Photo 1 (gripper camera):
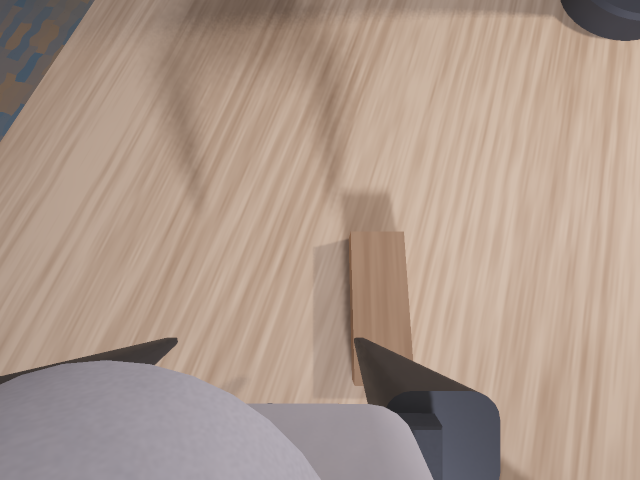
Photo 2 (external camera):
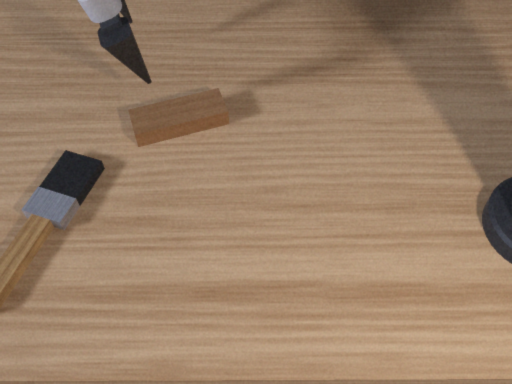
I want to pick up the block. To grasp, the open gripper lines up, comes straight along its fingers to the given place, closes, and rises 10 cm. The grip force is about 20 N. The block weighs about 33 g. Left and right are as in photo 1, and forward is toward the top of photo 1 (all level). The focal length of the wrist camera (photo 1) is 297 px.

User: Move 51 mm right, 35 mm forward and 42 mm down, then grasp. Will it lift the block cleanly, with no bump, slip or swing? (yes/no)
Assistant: yes

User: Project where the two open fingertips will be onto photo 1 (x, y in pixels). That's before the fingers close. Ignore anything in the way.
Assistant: [290, 280] and [423, 279]

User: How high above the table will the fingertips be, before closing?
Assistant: 3 mm
